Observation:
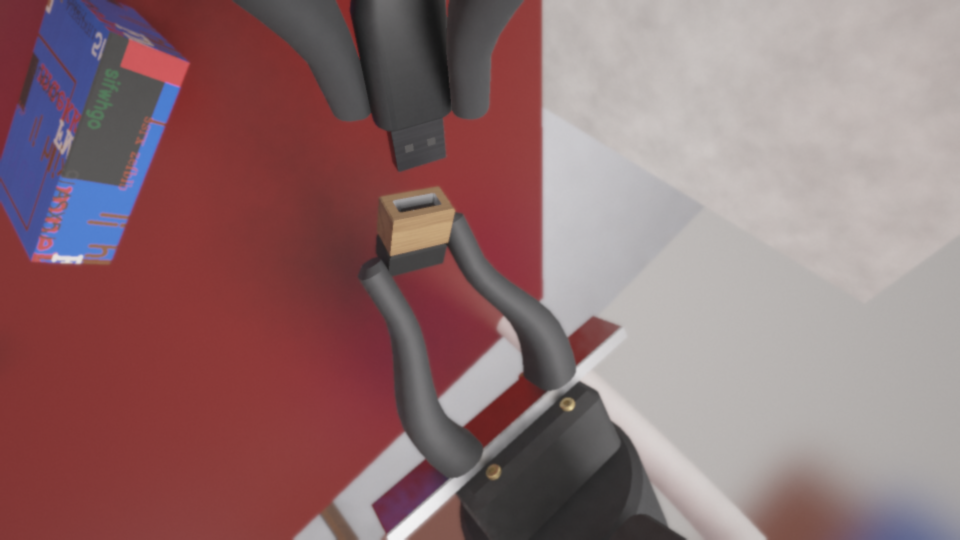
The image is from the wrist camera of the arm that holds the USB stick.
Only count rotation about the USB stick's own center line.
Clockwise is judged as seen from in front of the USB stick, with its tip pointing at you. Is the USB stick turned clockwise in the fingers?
yes
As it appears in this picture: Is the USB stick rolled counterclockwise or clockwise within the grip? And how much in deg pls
counterclockwise, 25 deg
